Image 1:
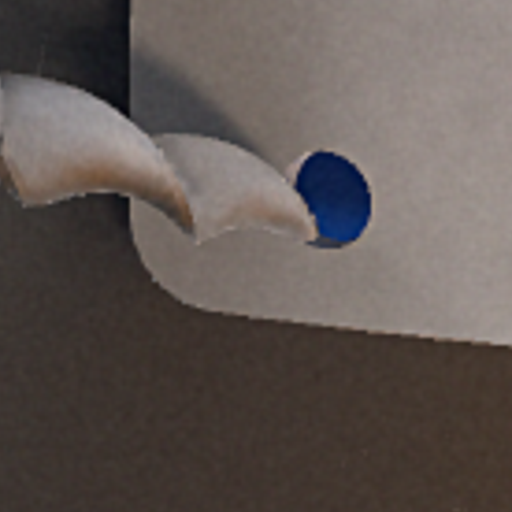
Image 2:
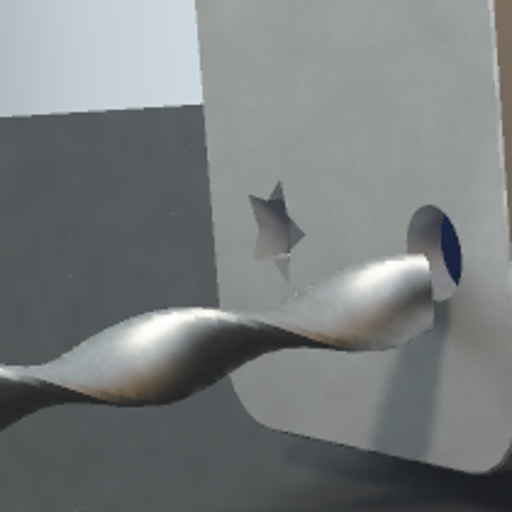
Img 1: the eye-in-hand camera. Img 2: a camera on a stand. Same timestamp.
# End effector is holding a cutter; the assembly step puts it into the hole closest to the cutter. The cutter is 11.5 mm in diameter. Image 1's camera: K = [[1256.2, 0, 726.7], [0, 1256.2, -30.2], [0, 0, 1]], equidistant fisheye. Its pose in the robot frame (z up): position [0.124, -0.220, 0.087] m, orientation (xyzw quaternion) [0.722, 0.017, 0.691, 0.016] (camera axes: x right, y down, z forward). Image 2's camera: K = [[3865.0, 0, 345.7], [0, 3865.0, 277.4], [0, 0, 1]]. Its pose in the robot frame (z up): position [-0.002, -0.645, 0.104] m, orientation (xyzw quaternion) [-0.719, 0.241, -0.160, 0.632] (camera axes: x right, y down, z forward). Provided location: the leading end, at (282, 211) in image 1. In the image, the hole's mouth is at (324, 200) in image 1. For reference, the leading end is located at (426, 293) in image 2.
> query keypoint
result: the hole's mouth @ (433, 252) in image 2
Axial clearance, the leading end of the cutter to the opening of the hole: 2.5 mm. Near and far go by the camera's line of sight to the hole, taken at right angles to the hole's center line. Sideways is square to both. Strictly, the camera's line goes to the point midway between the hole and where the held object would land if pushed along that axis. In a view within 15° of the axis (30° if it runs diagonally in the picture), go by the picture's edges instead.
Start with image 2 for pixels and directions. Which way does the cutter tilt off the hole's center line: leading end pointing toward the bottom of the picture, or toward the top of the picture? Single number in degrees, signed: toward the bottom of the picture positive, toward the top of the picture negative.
-3.6

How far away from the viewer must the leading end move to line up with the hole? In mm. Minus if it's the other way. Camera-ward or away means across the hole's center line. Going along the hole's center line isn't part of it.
0.5

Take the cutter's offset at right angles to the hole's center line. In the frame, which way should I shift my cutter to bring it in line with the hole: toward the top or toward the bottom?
top

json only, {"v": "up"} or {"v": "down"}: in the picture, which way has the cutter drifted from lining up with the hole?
{"v": "down"}

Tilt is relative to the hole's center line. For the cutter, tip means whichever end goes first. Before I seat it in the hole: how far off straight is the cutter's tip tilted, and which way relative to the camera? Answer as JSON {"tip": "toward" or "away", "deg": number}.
{"tip": "toward", "deg": 17.7}
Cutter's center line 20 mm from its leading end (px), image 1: (195, 188)
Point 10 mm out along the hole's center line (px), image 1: (294, 215)
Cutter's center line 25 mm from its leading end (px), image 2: (235, 339)
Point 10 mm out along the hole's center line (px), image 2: (367, 264)
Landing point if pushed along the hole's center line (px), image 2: (442, 290)
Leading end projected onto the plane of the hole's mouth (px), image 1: (290, 207)
